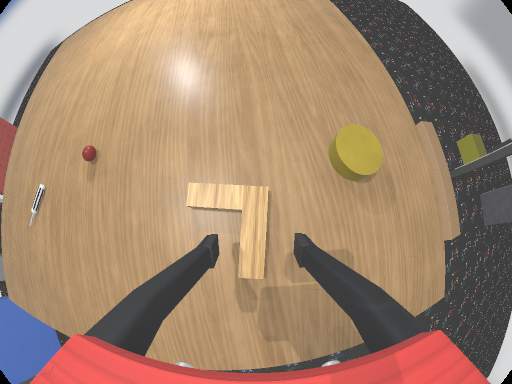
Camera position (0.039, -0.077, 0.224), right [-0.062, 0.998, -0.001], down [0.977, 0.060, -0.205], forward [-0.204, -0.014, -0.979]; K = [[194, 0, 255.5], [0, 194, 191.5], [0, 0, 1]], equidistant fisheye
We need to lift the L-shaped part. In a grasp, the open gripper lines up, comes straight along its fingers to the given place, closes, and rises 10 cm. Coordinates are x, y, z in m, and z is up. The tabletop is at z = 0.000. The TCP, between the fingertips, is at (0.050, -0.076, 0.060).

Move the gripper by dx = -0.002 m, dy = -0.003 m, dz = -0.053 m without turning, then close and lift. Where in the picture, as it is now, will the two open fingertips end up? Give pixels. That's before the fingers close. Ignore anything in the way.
(224, 239) and (282, 239)

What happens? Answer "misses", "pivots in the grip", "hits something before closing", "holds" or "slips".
holds

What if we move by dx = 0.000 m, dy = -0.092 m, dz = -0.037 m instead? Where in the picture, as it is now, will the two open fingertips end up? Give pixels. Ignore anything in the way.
(148, 232) and (200, 235)

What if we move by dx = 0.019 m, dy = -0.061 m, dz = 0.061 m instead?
(111, 264) and (201, 277)

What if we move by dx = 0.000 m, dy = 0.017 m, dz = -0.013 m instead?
(239, 245) and (309, 243)

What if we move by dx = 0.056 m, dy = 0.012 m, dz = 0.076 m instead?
(211, 355) and (332, 349)

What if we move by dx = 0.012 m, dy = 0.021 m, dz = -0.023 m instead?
(243, 256) and (309, 254)

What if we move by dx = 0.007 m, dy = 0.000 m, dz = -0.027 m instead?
(223, 249) and (288, 248)

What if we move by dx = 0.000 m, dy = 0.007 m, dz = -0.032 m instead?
(231, 243) and (294, 241)
